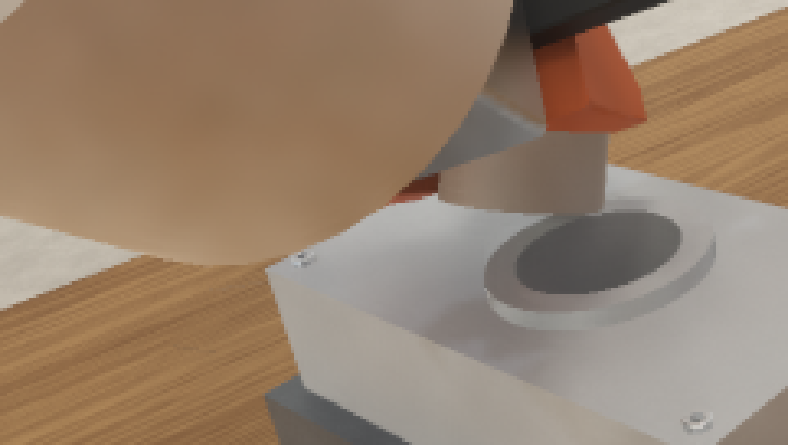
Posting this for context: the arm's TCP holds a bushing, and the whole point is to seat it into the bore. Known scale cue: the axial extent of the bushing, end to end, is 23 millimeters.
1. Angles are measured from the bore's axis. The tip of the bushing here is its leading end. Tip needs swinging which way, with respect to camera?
Away from the camera.
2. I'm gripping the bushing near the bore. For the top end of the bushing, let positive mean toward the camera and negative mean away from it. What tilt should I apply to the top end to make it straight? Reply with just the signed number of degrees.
17
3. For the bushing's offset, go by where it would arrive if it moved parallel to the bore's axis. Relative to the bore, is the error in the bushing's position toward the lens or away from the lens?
Away from the lens
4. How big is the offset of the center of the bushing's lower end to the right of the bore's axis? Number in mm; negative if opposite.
-11.6
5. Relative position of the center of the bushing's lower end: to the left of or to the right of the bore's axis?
Left
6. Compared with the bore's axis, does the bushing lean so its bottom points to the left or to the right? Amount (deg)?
Left, 18°
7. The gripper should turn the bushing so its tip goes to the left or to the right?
So the tip goes to the right.
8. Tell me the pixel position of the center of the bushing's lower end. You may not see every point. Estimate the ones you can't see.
(521, 202)
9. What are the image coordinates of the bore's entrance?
(598, 250)
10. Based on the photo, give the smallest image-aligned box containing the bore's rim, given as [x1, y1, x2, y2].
[514, 210, 681, 295]
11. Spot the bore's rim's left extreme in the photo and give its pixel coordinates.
(514, 271)
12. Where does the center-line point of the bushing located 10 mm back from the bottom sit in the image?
(525, 148)
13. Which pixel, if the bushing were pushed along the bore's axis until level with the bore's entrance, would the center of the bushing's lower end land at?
(531, 241)
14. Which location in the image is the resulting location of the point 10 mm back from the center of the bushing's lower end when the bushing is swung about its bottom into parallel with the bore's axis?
(509, 153)
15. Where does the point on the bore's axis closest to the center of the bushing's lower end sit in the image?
(589, 210)
